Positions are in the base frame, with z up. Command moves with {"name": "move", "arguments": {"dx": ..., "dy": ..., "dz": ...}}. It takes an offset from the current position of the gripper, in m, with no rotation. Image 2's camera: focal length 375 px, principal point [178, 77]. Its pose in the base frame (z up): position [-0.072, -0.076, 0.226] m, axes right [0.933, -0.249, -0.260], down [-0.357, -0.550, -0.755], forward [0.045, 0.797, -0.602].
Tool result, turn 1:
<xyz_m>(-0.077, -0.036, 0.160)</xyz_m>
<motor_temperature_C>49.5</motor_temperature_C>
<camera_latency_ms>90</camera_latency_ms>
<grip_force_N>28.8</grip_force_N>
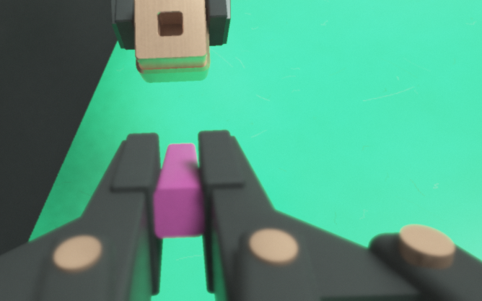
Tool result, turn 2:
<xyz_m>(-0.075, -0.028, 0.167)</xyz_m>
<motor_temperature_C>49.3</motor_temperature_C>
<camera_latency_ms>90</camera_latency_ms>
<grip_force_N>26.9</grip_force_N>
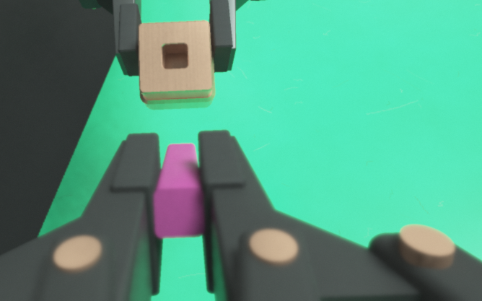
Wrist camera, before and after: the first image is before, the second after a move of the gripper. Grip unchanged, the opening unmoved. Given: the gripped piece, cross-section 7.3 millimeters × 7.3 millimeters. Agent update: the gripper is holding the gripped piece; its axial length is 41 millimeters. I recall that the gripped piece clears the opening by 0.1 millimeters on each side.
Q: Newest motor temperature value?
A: 49.3 C
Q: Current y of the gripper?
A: -0.028
